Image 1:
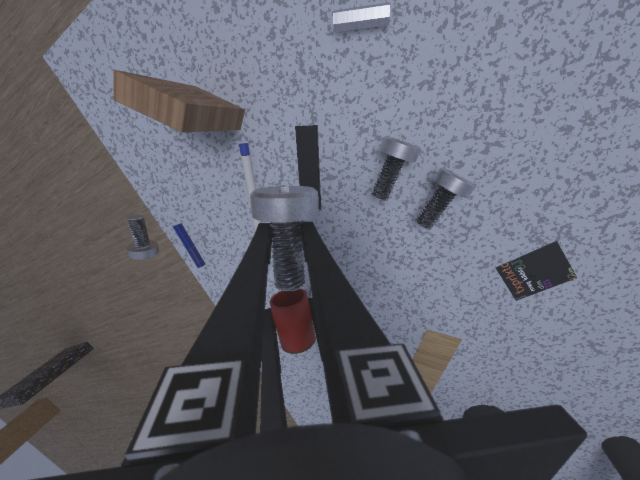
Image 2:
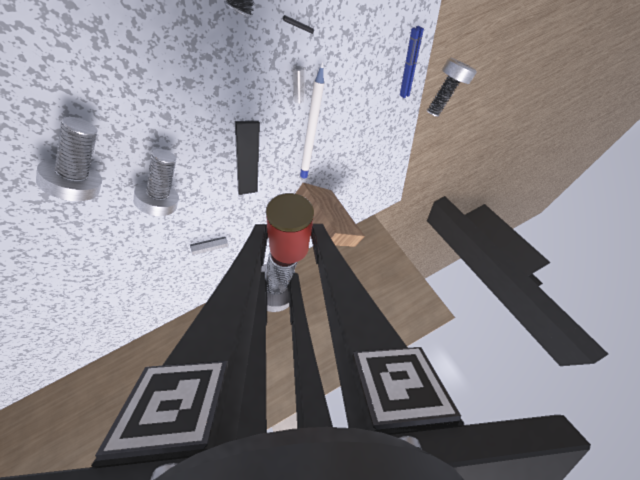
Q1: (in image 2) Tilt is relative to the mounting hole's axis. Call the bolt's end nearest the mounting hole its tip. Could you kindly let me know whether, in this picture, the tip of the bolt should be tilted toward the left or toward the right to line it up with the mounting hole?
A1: The tip should be tilted toward the left.

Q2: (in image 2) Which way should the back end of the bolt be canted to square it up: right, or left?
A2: It should be canted right.

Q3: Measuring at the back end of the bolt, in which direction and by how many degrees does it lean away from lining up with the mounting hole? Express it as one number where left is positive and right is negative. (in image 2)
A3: +8°

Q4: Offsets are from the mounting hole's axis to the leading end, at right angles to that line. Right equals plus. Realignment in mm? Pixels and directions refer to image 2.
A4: 3.0 mm

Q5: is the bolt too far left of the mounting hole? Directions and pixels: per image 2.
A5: yes
